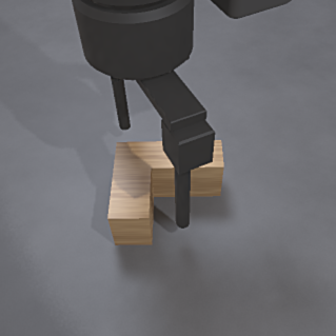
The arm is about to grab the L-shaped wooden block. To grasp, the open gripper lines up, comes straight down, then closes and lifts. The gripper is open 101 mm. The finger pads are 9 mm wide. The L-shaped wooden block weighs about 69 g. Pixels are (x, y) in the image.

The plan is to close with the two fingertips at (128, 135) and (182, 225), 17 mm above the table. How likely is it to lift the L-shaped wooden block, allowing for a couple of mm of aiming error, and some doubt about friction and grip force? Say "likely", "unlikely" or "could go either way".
likely
